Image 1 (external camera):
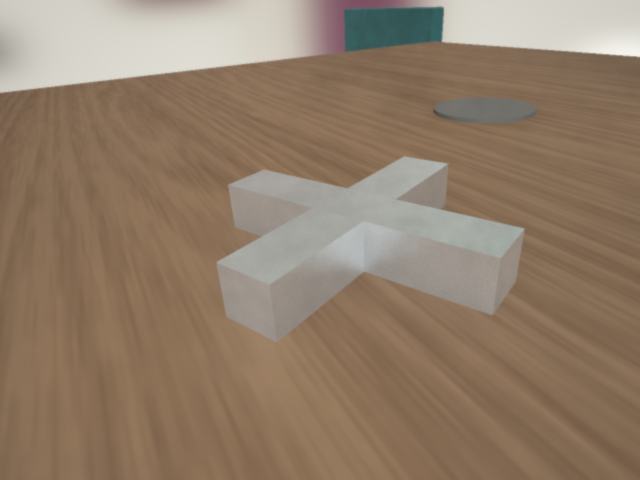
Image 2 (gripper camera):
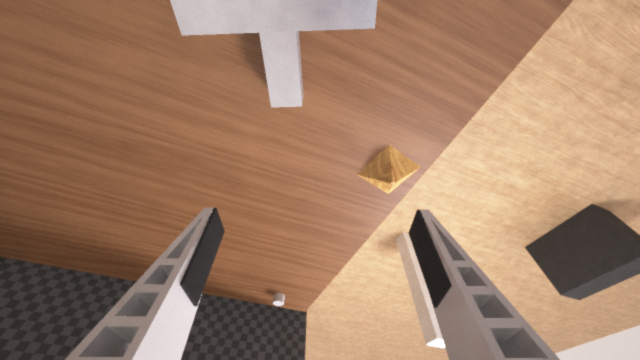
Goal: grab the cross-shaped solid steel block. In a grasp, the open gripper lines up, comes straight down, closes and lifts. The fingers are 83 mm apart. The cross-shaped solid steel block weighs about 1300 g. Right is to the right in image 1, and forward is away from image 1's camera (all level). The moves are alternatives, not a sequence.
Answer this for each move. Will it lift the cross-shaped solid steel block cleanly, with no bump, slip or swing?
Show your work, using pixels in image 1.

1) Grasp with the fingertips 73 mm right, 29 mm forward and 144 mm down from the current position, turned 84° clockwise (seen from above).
Open fingertips: [467, 317] and [530, 218]
Their height above the table: 15 mm
Way in: clear.
The fingers overlap it by 10 mm from their tips.
Width at the pads: 27 mm
Once gripped, the pads press on it head-on.
Weight: about 1300 g
Center of mass: [355, 227], 67 mm horizontally from the middle of where it's gripped
That's more twist than the pads can resist.
Answer: No

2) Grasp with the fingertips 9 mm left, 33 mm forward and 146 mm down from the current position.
Open fingertips: [226, 238] and [380, 303]
Their height above the table: 14 mm
Way in: clear.
The fingers overlap it by 11 mm from their tips.
Width at the pads: 27 mm
Once gripped, the pads press on it head-on.
Weight: about 1300 g
Center of mass: [355, 227], 44 mm horizontally from the middle of where it's gripped
That's more twist than the pads can resist.
Answer: No
